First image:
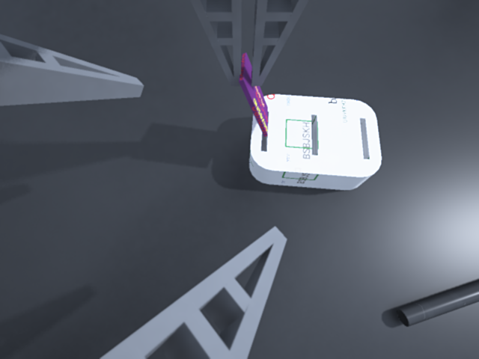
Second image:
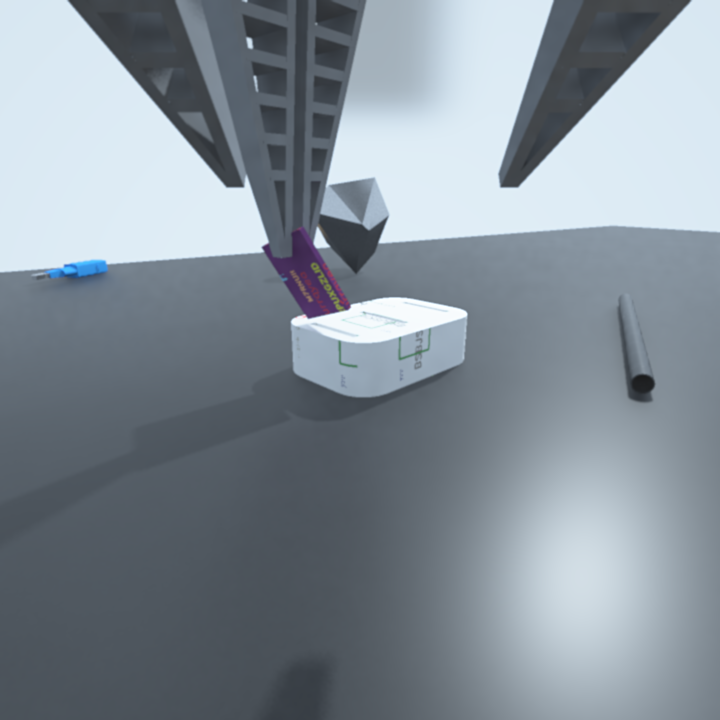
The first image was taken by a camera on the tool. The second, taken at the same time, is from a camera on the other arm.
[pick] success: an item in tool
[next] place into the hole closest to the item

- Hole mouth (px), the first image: [265, 130]
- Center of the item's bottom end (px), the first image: [266, 121]
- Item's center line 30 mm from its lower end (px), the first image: [244, 69]
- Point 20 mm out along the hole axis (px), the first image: [268, 107]
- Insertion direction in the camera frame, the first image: [0.00, 0.37, 0.93]
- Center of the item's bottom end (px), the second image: [329, 314]
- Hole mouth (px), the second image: [333, 329]
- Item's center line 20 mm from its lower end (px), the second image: [299, 267]
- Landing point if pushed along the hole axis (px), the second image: [329, 328]
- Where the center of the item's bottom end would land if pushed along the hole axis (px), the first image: [265, 127]

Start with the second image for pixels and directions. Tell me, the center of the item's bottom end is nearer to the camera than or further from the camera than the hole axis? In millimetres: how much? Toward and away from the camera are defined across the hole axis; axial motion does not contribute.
Further, 2 mm

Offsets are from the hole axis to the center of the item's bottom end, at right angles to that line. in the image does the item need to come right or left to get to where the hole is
right

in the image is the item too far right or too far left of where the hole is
too far left

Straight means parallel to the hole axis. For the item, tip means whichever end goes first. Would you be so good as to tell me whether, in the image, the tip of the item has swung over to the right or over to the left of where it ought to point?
It has swung 30° over to the right.

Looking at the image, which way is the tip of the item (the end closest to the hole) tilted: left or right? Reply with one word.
right

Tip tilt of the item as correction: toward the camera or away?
As correction, the tip should be tilted 4° toward the camera.

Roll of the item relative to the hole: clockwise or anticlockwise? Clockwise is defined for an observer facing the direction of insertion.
Anticlockwise

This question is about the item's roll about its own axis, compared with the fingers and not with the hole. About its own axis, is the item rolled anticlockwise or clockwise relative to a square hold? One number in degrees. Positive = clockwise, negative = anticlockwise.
4

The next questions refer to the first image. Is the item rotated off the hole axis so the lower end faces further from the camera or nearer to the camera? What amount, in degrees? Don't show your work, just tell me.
Nearer, 15 deg

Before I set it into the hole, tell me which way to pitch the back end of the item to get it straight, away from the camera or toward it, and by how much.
Toward the camera by 15°
